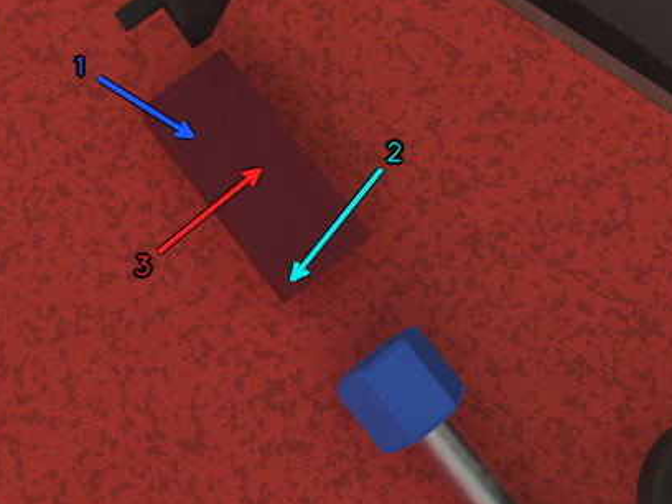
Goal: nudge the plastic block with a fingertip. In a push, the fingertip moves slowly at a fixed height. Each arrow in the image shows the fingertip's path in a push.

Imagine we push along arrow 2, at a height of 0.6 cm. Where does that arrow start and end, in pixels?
From (380, 170) to (293, 278)

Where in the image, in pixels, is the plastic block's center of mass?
(253, 177)

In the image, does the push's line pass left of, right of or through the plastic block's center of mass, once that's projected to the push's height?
Right of it

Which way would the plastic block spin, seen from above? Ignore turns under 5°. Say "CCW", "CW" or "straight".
CW
